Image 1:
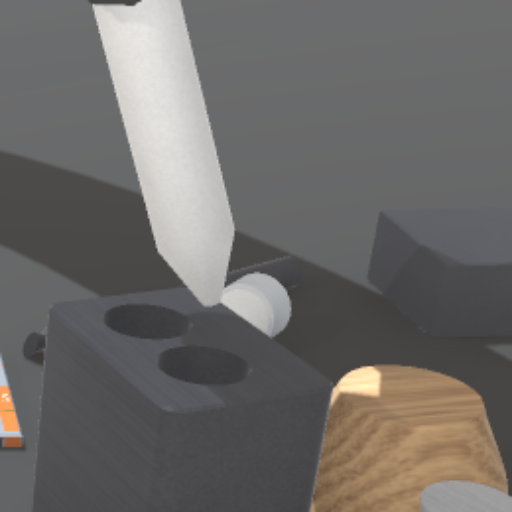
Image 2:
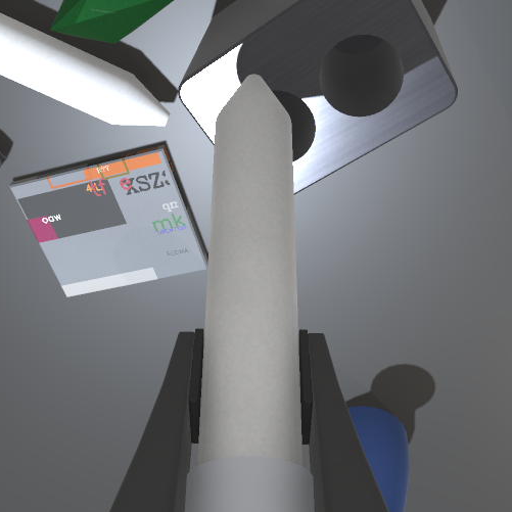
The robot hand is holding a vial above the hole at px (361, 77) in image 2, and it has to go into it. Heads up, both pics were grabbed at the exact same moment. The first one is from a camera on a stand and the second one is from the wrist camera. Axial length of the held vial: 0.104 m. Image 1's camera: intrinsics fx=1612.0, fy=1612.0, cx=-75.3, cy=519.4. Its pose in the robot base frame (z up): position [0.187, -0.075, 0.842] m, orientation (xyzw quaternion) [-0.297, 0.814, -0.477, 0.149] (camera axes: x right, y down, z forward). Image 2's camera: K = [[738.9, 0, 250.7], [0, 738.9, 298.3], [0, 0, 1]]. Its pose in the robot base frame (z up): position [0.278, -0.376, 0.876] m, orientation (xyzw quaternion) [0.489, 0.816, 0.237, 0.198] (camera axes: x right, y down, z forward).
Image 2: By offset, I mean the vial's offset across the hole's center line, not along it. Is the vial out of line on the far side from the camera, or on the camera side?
On the far side from the camera, 1.3 mm.
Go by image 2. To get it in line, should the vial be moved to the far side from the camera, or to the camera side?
To the camera side, 1.3 mm.
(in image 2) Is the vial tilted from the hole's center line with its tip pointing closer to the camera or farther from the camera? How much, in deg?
Closer, 20 deg
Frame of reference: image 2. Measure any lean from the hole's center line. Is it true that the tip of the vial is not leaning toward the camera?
No
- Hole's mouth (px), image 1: (203, 365)
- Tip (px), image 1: (211, 301)
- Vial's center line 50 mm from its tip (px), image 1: (154, 76)
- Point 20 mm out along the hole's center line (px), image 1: (216, 271)
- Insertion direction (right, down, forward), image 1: [-0.04, 0.86, 0.50]
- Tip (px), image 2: (254, 81)
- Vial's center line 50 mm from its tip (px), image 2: (252, 258)
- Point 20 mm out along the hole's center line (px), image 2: (364, 110)
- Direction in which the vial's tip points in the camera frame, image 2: [0.01, -0.82, 0.57]
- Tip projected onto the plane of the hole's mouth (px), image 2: (255, 75)
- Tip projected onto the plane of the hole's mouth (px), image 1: (209, 319)
